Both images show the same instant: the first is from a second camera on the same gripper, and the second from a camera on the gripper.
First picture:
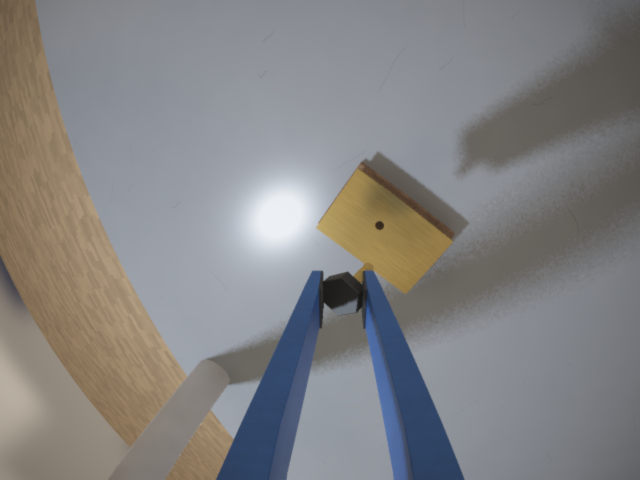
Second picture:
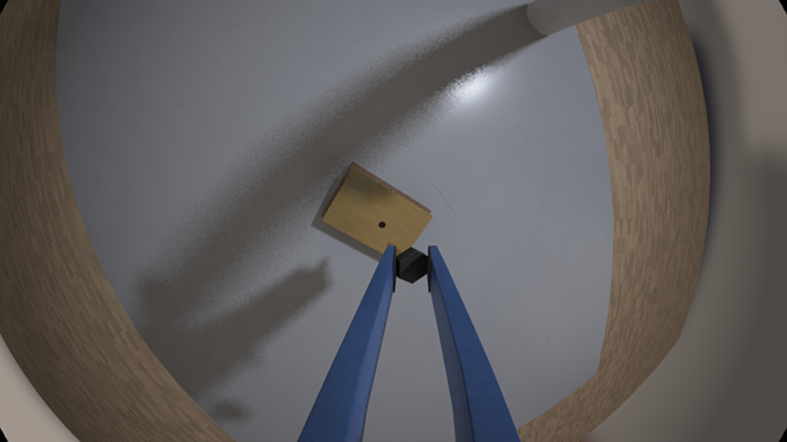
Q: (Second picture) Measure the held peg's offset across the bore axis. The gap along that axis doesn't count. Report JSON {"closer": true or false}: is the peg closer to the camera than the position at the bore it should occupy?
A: {"closer": true}
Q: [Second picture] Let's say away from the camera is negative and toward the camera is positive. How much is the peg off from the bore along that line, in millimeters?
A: +5.8 mm
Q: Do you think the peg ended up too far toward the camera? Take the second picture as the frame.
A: Yes
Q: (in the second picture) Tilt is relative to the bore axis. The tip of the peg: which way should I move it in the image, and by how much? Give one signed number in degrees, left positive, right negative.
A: -13.3°
